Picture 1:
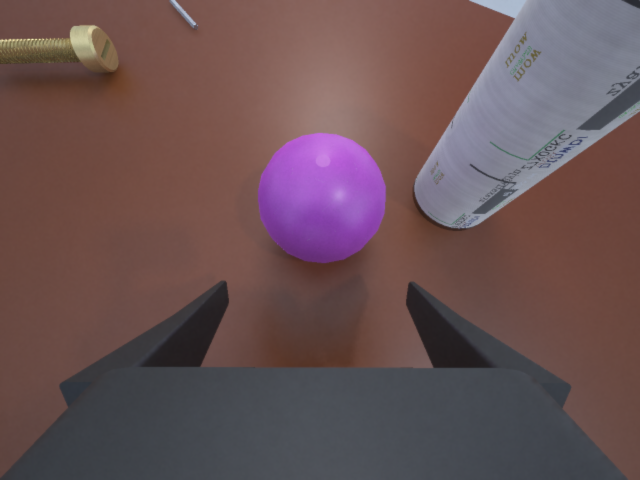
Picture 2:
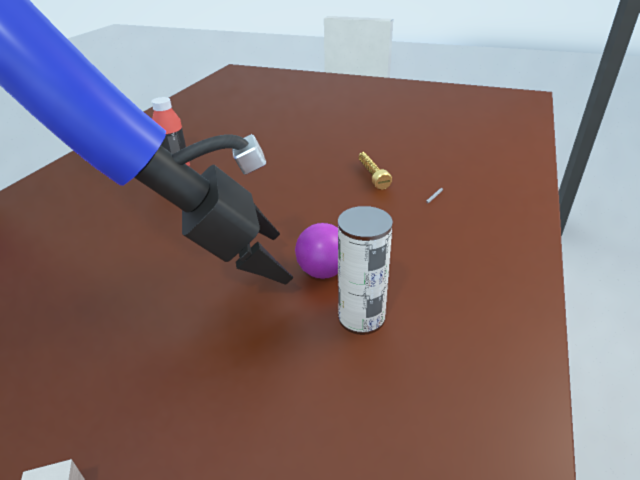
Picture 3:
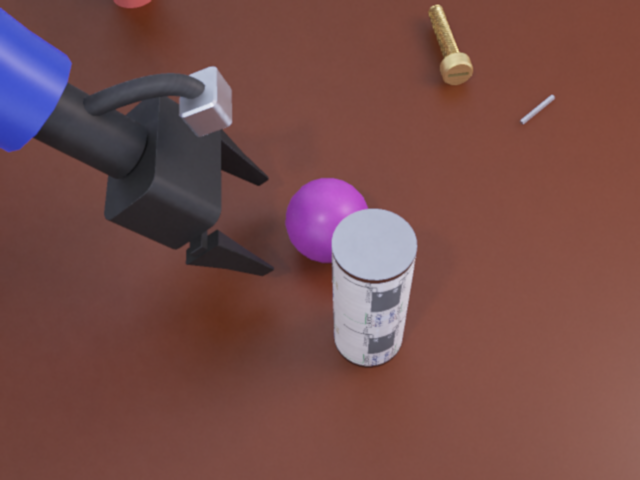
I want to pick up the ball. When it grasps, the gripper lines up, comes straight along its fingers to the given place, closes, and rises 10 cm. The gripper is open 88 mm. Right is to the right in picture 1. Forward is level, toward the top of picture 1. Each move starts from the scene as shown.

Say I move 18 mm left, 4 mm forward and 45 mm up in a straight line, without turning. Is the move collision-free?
Yes.

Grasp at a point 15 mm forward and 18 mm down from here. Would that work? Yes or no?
No

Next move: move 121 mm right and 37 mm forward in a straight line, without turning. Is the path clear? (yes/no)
no

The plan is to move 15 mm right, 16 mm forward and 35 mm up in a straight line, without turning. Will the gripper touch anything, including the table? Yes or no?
No

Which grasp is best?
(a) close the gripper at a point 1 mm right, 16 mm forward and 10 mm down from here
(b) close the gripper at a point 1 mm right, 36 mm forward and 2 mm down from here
(b)

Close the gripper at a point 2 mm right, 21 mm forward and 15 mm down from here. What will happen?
A finger catches its edge, and pushes it aside.

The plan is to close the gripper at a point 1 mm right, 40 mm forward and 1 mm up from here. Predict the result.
It's held firmly, and lifts cleanly.

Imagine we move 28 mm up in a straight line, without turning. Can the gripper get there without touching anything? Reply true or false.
true
